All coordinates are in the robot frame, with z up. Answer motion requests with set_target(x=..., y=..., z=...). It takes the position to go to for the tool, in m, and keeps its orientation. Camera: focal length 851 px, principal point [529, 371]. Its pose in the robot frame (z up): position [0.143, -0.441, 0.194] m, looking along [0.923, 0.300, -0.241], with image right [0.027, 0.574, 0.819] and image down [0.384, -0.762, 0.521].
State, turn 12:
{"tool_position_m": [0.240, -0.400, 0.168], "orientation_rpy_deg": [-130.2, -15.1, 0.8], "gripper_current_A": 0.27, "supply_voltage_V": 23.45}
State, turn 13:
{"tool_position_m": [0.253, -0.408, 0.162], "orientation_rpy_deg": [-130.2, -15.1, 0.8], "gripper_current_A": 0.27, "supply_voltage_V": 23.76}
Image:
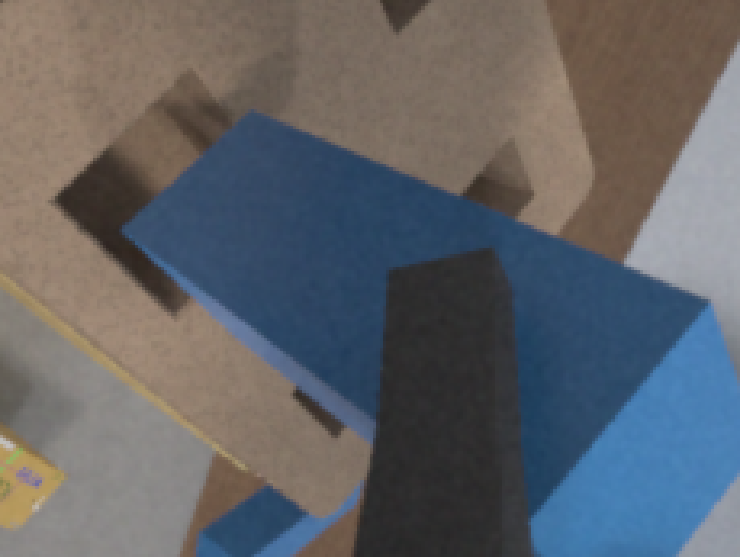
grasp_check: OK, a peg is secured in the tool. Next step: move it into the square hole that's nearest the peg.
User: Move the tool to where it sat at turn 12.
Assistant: set_target(x=0.240, y=-0.400, z=0.168)
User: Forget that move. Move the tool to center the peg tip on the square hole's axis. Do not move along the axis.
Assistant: set_target(x=0.252, y=-0.408, z=0.162)
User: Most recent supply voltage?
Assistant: 23.76 V
